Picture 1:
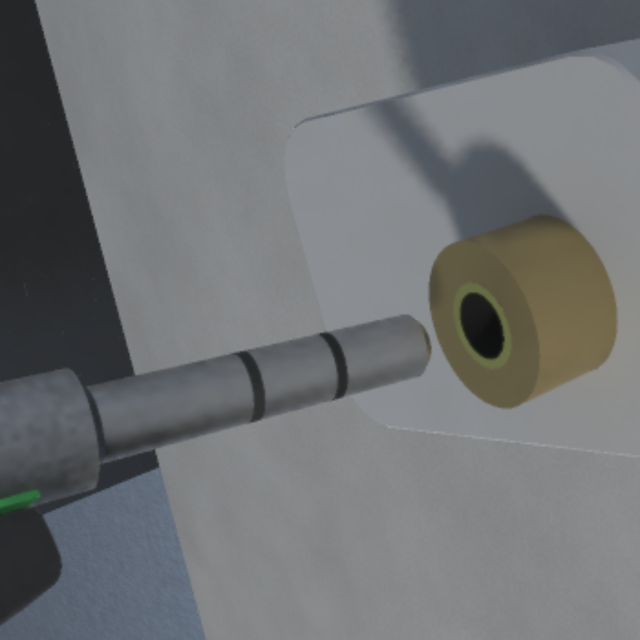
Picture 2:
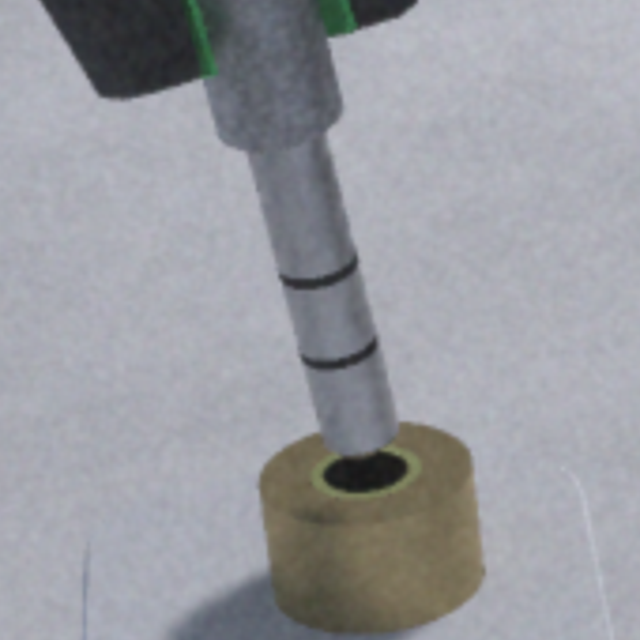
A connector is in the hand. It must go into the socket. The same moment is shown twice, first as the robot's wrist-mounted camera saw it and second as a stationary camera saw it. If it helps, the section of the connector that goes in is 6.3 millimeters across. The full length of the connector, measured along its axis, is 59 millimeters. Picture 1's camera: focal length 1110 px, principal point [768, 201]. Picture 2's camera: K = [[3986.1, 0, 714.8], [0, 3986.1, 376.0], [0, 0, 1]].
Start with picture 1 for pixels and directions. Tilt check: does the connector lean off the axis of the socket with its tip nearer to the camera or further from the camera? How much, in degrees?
nearer, 2 degrees
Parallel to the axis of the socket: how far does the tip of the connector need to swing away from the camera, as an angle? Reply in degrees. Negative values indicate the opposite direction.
+2
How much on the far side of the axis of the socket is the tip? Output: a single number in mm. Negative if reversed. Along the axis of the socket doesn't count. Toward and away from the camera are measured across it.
+3.8
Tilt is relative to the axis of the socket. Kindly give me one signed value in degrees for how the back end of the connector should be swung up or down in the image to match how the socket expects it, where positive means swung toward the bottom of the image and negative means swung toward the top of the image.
+7°
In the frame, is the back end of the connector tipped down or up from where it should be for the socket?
up
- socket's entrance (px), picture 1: [481, 325]
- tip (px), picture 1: [419, 343]
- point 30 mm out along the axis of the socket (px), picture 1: [177, 447]
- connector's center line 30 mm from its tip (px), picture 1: [78, 428]
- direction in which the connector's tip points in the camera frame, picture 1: [0.69, -0.14, 0.71]
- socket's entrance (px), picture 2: [365, 472]
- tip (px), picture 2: [363, 442]
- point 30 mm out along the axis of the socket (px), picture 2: [325, 138]
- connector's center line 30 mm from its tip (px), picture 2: [280, 118]
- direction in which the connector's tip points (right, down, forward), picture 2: [0.17, 0.83, 0.52]
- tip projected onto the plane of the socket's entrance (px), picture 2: [370, 494]
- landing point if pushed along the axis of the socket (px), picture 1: [460, 327]
